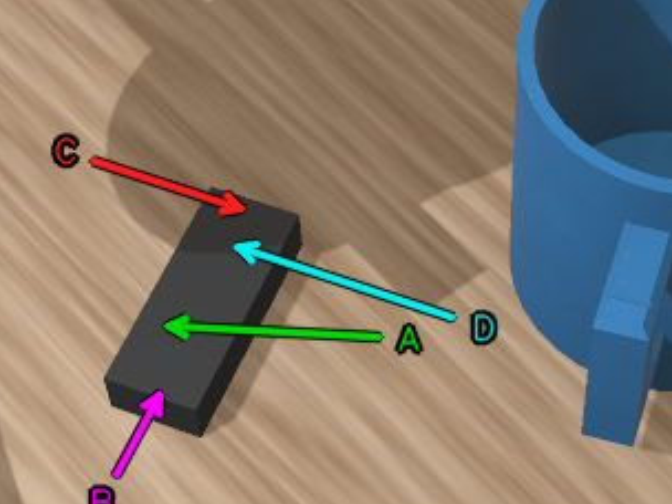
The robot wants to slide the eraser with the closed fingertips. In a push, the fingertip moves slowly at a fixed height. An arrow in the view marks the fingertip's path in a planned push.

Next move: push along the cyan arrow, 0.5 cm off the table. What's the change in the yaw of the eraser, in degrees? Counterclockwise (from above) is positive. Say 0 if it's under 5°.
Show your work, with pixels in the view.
The push goes from [452, 317] to [237, 246].
In the view, it goes mostly left.
The center of mass is at [206, 309].
The push's line passes above the center of mass.
Pushing left, above the center of mass, turns it counterclockwise.
Answer: 35
